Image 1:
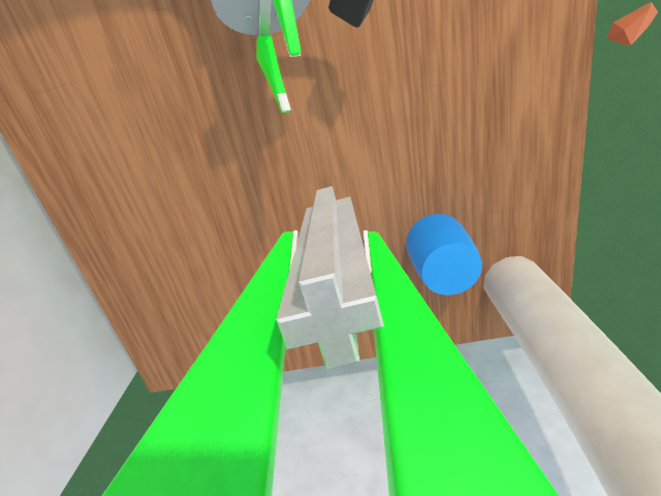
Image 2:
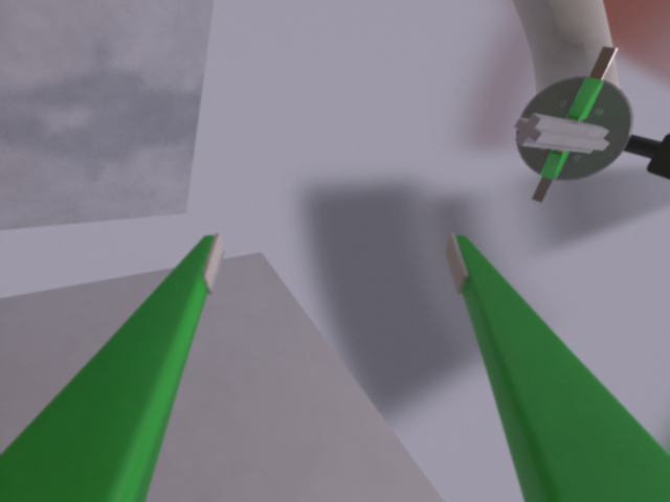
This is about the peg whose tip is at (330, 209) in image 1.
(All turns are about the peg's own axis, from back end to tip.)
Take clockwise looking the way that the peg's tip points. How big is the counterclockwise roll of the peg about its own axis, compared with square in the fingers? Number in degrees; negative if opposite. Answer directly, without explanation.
15
